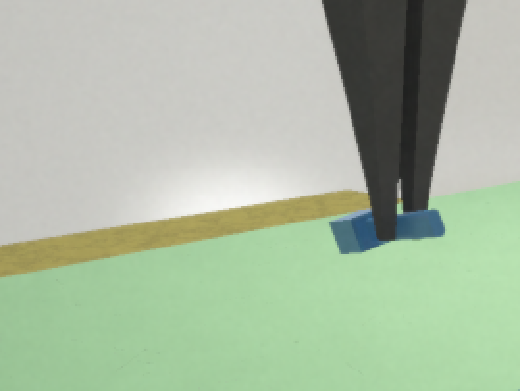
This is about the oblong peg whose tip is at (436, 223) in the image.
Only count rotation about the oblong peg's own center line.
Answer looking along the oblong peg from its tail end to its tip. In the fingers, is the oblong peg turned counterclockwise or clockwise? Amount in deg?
19 degrees clockwise
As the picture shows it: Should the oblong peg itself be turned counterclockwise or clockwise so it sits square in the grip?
clockwise
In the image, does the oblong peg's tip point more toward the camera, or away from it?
toward
